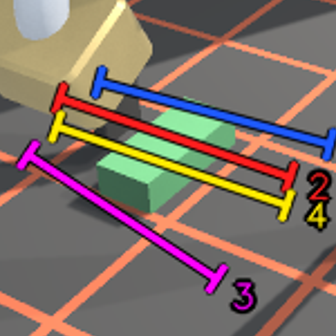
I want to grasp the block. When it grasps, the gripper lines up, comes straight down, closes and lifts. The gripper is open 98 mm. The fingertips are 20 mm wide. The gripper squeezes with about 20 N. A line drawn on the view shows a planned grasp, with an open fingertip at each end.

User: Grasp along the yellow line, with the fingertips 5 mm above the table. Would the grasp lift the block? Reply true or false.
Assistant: true
